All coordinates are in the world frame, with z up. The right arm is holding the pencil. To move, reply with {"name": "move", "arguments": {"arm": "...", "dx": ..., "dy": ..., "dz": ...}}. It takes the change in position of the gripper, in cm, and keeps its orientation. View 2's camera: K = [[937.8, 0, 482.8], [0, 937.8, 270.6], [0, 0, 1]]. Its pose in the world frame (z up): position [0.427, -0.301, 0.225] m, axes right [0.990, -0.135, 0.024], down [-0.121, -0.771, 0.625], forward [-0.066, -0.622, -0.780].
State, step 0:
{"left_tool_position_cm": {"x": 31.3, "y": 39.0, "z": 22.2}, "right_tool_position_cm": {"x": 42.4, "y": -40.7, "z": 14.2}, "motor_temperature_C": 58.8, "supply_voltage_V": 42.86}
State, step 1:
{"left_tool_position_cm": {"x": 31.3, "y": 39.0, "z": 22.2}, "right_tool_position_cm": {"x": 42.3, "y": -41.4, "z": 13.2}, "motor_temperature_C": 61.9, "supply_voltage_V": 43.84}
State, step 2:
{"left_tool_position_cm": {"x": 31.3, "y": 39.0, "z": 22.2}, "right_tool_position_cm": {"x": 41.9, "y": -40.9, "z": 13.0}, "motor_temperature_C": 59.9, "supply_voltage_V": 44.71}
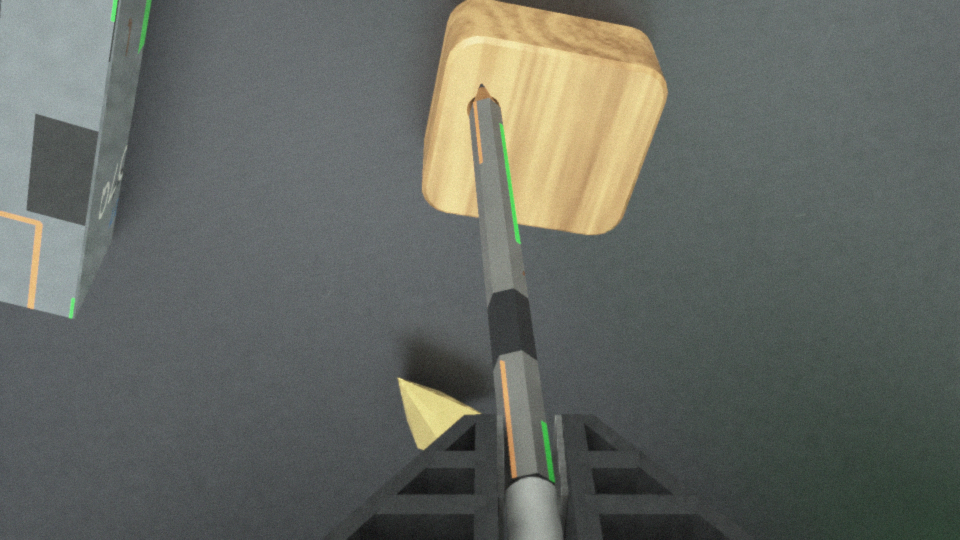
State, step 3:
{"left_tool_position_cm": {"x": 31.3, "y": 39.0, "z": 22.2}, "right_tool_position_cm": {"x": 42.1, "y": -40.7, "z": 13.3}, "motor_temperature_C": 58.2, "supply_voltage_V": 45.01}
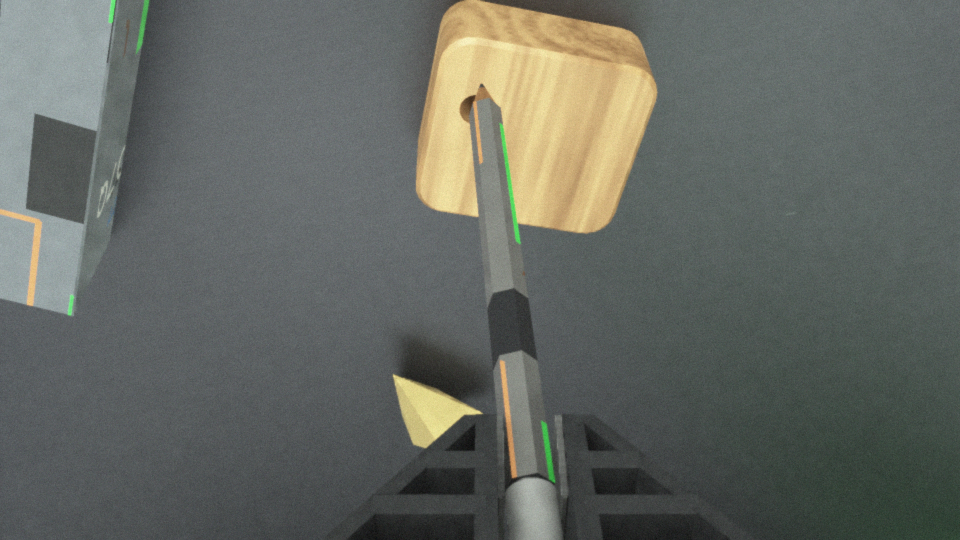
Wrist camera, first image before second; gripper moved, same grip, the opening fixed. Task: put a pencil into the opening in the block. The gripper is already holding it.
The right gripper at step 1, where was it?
{"x": 42.3, "y": -41.4, "z": 13.2}

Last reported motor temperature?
58.2 C

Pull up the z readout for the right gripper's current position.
13.3 cm

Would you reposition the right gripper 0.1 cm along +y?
{"name": "move", "arguments": {"arm": "right", "dx": 0.0, "dy": 0.1, "dz": 0.0}}
